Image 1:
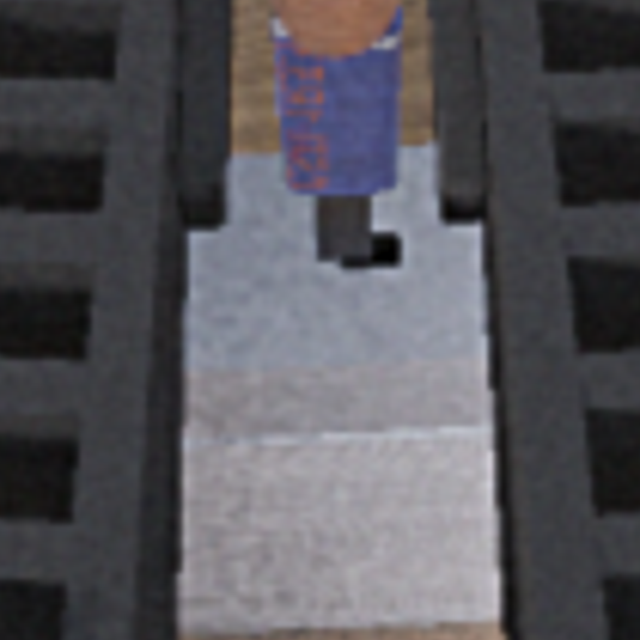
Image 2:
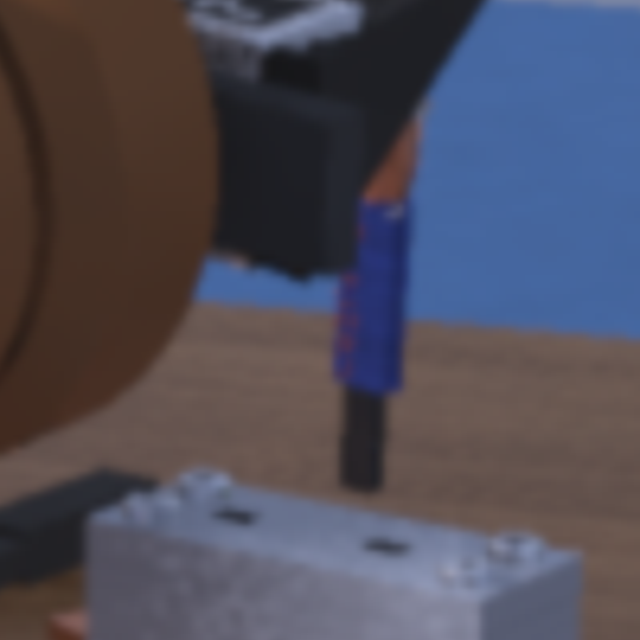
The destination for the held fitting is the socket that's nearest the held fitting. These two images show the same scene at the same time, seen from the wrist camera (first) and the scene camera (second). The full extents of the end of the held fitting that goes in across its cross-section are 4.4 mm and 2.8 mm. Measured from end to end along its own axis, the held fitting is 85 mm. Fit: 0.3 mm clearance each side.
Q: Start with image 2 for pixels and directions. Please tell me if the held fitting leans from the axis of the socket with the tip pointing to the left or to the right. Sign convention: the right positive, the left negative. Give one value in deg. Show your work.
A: Tip at x=360, y=488
30 mm back along its center line: x=376, y=237
If it were straight, that would be at x=363, y=230
The difference has a component of 12.9 px to the right
At about 8.96 px/mm, that's 12.9 / 8.96 = 1.4 mm
Its top leans asin(1.4 / 30) = 3° that way, so its tip points to the left
=> -3
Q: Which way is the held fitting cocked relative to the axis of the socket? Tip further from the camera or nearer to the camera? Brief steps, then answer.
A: If it were straight, the held fitting would be seen about 74° from end-on
It's seen about 69° from end-on
Its top leans 74 - 69 = 5° nearer to the camera, so its tip points further from the camera
=> further
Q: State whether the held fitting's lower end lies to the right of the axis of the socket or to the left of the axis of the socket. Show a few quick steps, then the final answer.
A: Tip at x=360, y=488, socket at x=386, y=547
Gap along the axis ≈ 7.6 mm
Pushed straight in, it lands at x=359, y=552
Its miss has a component of 27.3 px to the left
Scale that way ≈ 8.78 px/mm
Offset = 27.3 / 8.78 = 3.1 mm
=> left
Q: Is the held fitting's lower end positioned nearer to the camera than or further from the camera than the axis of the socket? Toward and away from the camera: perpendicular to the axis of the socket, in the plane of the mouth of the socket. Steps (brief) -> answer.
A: Image 2: tip at x=360, y=488, socket at x=386, y=547
Image 1: tip at x=343, y=246, socket at x=369, y=250
Let g be the gap along the axis, d the offset away from image 2's camera, and s the offset to the right in image 2
s ≈ -3.1 mm
In image 2 it looks 6.7 mm out along the axis: 0.96 g + 0.29 d = 6.7
In image 1 it looks 0.8 mm out along the axis: 0.48 g + 0.8 d + 0.37 s = 0.8
Solving: g = 7.6 mm, d = -2.1 mm
=> nearer
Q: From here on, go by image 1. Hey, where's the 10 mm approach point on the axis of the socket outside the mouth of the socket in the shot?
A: x=358, y=194
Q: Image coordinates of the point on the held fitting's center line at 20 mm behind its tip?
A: x=340, y=129
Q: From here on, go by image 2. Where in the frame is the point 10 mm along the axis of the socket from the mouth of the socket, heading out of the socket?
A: x=387, y=463
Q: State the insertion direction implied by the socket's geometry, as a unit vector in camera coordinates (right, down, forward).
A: [-0.01, 0.95, 0.31]
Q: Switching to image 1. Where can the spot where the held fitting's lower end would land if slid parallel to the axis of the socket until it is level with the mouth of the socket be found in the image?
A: x=353, y=287
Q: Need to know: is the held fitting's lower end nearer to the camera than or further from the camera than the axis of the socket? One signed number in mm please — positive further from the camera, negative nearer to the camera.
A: -3.2
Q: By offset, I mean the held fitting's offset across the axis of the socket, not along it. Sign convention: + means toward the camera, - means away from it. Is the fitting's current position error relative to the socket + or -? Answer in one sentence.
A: The error is +.
